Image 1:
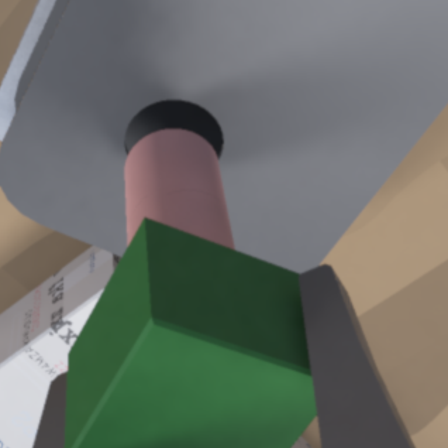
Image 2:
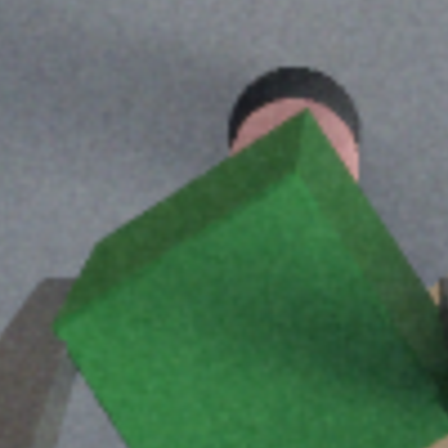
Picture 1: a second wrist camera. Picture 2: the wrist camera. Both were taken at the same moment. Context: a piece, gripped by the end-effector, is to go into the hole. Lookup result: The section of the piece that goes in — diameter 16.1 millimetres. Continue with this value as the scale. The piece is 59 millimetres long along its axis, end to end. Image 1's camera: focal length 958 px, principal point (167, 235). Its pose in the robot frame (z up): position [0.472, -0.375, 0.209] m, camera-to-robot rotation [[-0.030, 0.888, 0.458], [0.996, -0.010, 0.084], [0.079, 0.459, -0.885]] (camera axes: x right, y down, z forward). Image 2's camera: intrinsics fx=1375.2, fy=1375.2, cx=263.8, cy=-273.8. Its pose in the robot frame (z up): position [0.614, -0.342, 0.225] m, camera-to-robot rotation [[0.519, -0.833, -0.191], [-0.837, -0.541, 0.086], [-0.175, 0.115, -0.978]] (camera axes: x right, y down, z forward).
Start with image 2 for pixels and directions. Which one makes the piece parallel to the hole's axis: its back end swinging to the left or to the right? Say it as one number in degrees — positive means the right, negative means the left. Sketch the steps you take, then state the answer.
Tip at (295, 159)
50 mm back along its center line: (262, 330)
If it were straight, that would be at (308, 333)
The difference has a component of 45.0 px to the left
At about 10.94 px/mm, that's 45.0 / 10.94 = 4.1 mm
Its back end leans asin(4.1 / 50) = 5° that way, so its tip points to the right
=> 5
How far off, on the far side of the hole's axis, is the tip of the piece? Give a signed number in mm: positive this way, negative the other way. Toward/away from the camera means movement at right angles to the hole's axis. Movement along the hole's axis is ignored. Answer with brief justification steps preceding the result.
Image 2: tip at (295, 159), hole at (294, 132)
Image 1: tip at (171, 166), hole at (174, 142)
Let g be the gap along the axis, d the offset away from image 2's camera, and s the offset to the right in image 2
s ≈ -0.1 mm
In image 2 it looks 3.2 mm out along the axis: 0.29 g + 0.96 d = 3.2
In image 1 it looks 4.0 mm out along the axis: 0.54 g - 0.69 d + 0.48 s = 4.0
Solving: g = 8.5 mm, d = 0.8 mm
=> 0.8
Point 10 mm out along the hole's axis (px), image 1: (173, 174)
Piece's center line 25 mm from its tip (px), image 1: (181, 254)
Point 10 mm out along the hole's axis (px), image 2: (296, 156)
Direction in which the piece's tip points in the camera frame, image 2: [0.08, 0.00, 1.00]
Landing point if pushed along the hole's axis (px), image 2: (294, 138)
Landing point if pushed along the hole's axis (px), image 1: (171, 139)
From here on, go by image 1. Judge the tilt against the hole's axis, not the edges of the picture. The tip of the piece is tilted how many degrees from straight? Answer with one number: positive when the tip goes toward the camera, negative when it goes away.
-2°
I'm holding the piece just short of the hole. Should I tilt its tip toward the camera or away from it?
Toward the camera.
